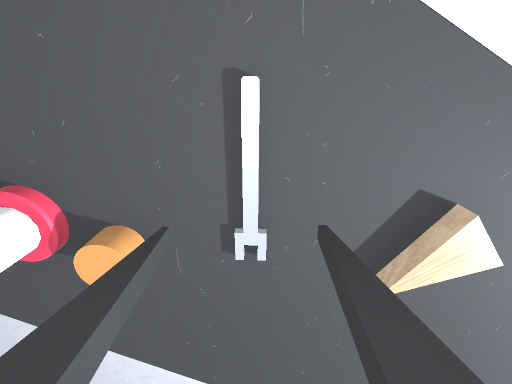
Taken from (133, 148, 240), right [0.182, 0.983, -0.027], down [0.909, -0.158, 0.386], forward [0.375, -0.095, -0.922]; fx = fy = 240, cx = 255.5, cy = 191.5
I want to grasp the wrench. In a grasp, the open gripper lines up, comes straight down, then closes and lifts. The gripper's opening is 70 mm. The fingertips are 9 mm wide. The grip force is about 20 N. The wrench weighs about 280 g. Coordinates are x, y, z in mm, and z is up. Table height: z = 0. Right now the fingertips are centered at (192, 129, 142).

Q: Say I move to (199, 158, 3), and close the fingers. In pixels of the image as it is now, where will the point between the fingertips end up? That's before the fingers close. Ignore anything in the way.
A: (284, 159)

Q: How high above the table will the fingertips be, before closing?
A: 3 mm

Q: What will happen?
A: A finger hits the wrench on the way in.

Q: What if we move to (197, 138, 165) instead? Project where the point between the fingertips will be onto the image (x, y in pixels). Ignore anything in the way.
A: (266, 271)

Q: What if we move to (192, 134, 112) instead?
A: (256, 203)
